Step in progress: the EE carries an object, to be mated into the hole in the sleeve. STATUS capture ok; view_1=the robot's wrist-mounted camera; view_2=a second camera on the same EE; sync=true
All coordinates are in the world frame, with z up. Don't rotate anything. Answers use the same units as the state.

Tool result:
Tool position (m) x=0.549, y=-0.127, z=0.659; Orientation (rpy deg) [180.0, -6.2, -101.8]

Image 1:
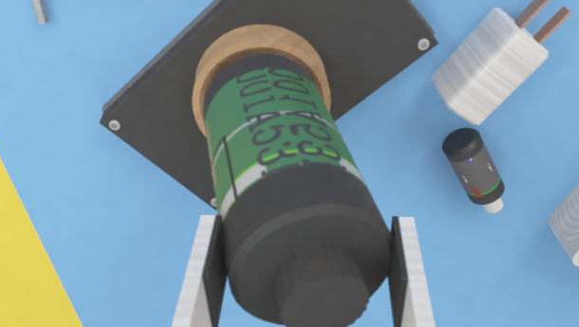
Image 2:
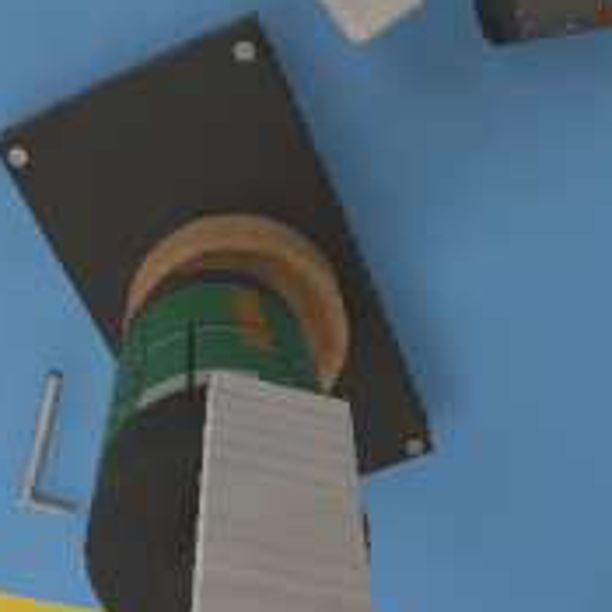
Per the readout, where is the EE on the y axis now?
-0.127 m

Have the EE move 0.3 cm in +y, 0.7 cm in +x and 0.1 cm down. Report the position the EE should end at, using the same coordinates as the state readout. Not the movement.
x=0.556, y=-0.124, z=0.658

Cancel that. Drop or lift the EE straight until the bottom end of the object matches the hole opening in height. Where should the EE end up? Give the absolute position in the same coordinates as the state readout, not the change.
x=0.549, y=-0.127, z=0.648
